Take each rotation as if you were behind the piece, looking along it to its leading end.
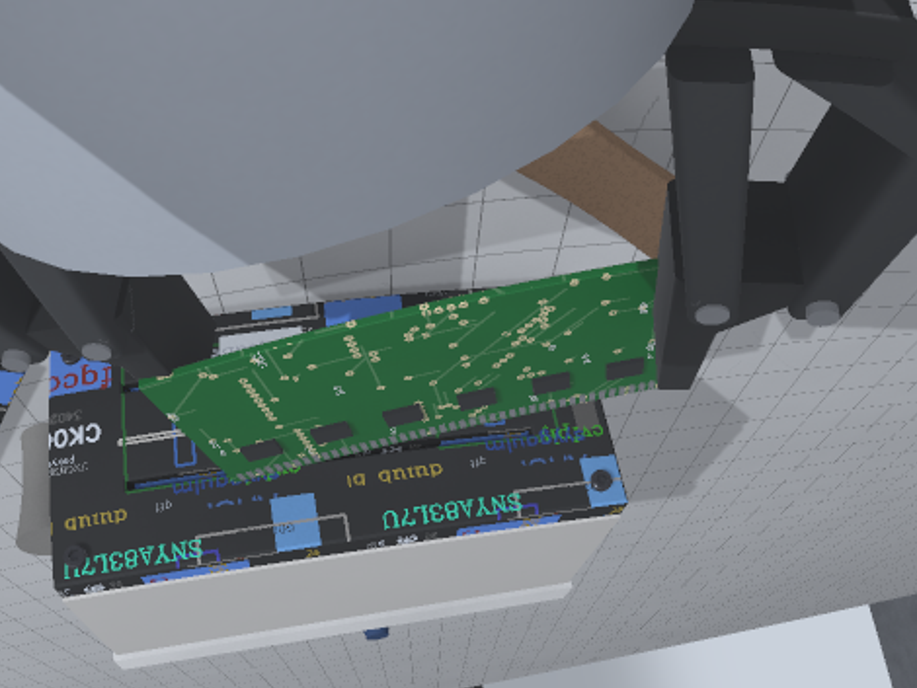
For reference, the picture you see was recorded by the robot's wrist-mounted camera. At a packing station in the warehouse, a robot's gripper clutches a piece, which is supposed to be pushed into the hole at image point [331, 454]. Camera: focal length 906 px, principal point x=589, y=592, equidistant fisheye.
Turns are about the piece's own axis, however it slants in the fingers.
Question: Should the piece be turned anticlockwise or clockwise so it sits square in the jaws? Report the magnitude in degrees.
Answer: 11° clockwise
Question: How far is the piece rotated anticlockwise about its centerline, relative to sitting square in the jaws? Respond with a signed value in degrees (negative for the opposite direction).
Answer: 11
